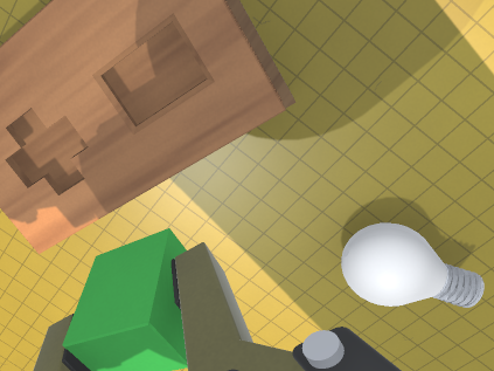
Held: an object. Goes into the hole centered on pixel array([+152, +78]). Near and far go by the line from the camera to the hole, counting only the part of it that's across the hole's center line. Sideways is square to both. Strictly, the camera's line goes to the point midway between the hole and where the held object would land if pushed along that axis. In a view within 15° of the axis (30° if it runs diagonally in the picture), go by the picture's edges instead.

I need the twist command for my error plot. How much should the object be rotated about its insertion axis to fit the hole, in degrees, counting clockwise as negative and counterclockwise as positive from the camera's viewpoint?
3°

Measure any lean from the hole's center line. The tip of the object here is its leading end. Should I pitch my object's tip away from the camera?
Yes.

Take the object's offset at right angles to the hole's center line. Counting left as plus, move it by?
20.9 mm

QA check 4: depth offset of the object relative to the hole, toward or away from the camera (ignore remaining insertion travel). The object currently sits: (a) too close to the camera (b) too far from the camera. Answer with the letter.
b
